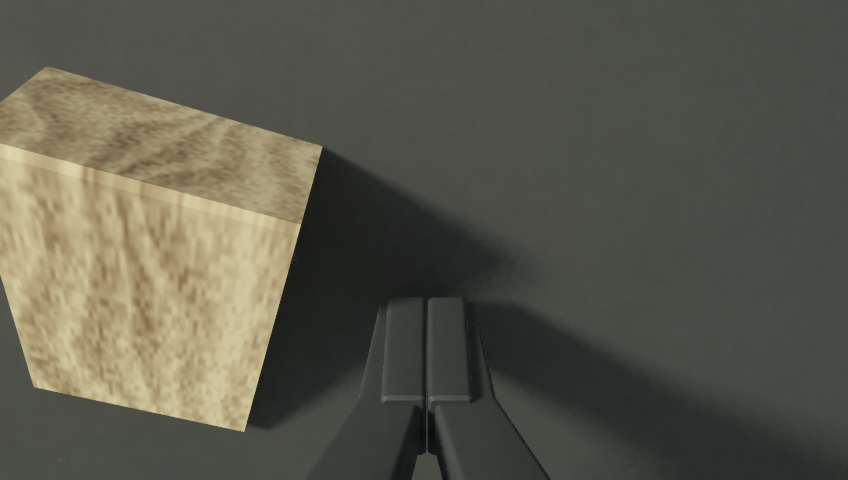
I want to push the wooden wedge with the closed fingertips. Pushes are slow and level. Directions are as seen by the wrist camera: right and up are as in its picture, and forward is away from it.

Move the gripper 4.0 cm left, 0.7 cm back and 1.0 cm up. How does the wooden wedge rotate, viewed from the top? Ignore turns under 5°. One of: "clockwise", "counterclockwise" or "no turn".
no turn
